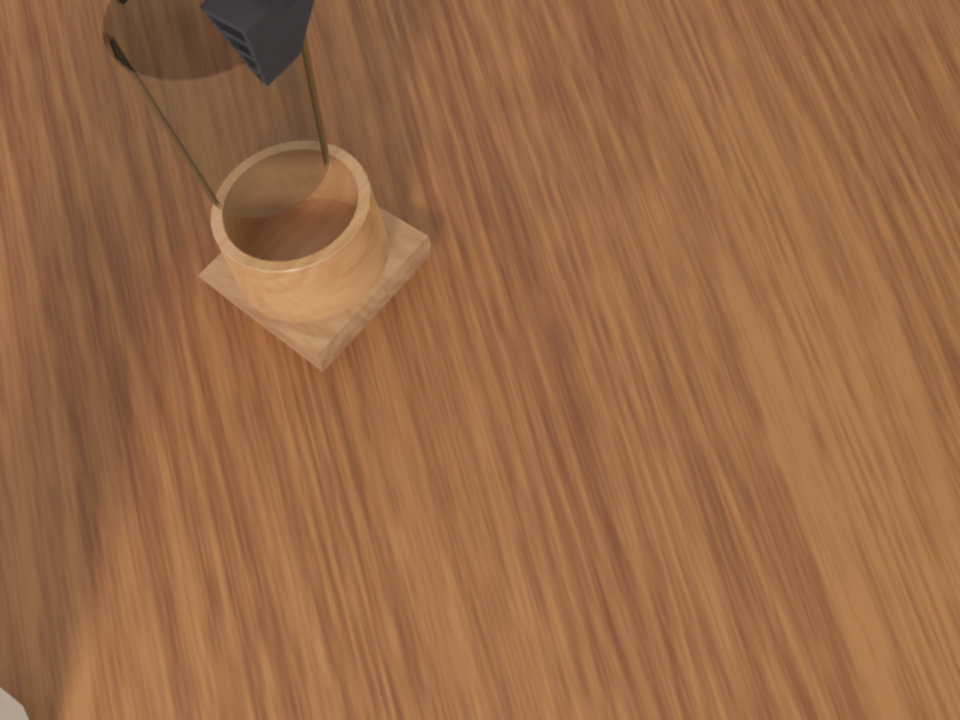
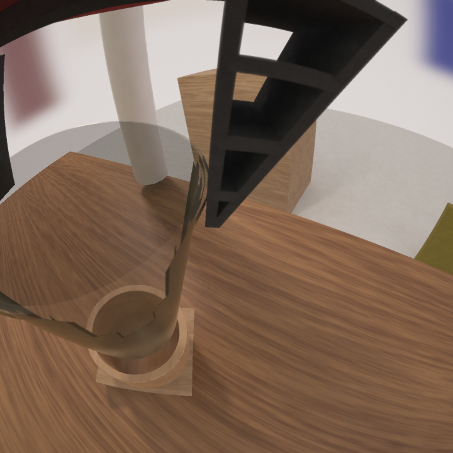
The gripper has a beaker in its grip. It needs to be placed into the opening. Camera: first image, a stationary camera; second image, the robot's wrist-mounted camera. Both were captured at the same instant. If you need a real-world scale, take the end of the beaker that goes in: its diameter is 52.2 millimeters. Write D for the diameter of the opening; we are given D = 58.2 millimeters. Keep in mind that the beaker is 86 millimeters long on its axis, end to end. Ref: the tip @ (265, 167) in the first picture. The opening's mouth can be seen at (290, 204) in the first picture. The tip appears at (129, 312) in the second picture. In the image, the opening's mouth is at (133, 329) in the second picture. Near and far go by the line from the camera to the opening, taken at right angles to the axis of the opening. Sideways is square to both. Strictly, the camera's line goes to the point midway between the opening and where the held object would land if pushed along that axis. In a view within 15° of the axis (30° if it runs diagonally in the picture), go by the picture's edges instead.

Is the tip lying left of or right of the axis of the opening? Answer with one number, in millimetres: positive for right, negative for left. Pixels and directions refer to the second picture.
+3.7

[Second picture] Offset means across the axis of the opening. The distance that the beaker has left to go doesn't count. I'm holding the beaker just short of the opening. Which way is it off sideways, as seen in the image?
Right.

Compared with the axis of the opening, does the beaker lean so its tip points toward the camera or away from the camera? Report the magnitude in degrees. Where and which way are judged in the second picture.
away, 3 degrees

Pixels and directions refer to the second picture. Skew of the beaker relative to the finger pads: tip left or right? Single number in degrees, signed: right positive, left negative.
-2
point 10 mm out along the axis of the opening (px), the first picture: (283, 189)
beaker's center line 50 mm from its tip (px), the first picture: (230, 79)
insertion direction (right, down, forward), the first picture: [0.15, 0.52, 0.84]
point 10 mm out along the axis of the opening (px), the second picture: (129, 324)
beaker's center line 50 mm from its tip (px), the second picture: (100, 259)
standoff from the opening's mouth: 23.7 mm
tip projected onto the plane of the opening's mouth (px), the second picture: (139, 328)
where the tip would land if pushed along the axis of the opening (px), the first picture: (281, 203)
